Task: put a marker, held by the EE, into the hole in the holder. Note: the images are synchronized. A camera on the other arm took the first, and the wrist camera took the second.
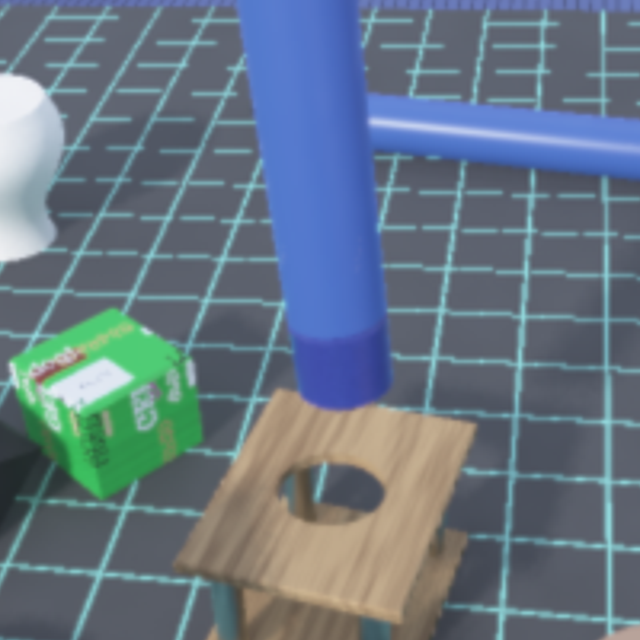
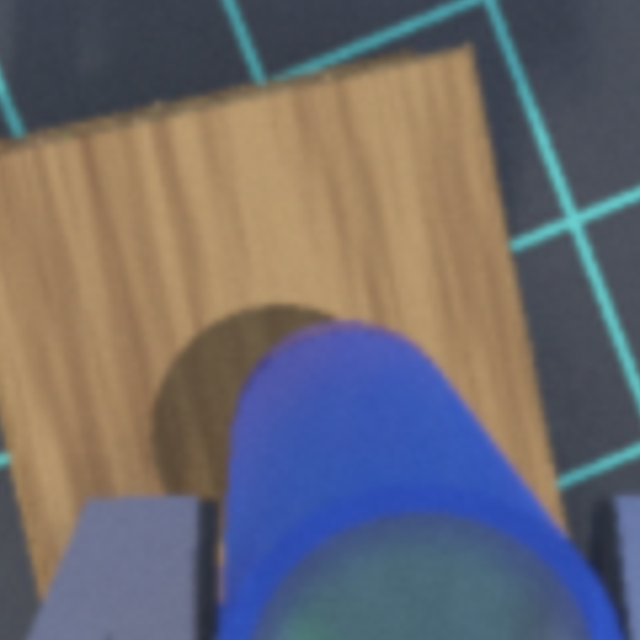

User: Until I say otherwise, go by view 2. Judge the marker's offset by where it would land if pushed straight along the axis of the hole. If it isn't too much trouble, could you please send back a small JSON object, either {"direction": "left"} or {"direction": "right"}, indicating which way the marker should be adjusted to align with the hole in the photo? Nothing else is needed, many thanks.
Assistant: {"direction": "left"}
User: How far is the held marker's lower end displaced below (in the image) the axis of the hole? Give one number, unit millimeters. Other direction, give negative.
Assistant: -1.8
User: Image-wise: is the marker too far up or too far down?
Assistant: Too far up
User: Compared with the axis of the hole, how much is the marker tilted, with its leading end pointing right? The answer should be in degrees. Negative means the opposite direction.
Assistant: +6
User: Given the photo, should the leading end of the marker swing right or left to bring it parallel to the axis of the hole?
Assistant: Left
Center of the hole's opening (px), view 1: [331, 488]
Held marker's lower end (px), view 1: [346, 388]
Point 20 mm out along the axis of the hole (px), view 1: [328, 381]
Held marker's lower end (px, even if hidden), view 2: [345, 432]
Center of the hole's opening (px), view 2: [278, 433]
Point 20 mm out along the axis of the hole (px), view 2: [318, 464]
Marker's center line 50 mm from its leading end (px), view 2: [372, 523]
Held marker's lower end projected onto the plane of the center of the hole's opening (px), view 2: [306, 405]
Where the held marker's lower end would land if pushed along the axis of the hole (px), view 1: [347, 485]
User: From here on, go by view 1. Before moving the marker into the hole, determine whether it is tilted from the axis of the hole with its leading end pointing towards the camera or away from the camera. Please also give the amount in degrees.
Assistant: Towards, 4 deg
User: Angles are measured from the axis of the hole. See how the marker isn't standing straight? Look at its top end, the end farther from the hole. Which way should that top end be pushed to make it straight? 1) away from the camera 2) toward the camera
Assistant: 2
